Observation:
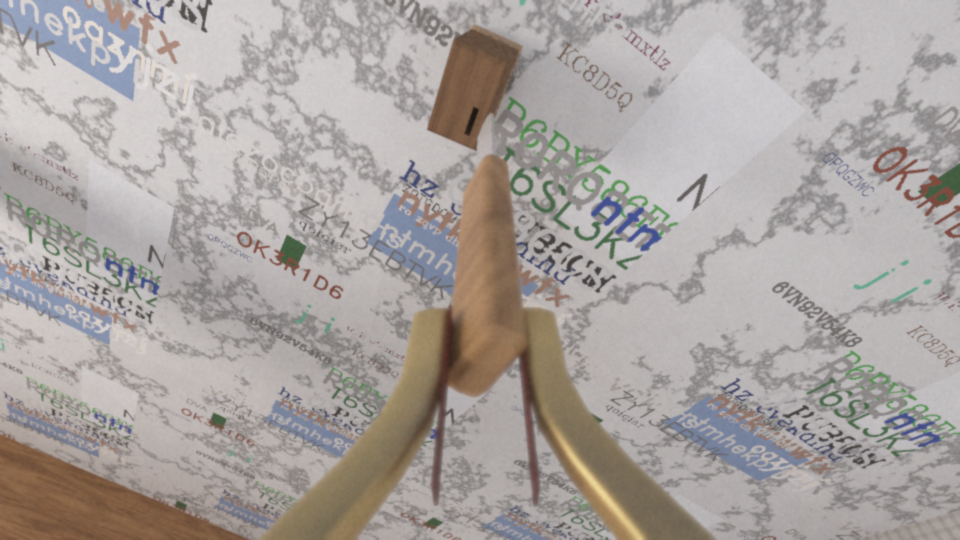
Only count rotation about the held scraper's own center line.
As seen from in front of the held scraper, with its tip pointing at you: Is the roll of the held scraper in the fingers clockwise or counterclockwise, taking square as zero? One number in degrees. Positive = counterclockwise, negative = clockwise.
29

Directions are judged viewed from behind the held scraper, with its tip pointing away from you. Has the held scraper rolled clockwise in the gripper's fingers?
yes

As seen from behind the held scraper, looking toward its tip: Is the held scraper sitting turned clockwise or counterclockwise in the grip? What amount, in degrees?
clockwise, 29°

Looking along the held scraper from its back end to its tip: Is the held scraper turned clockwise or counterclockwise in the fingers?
clockwise
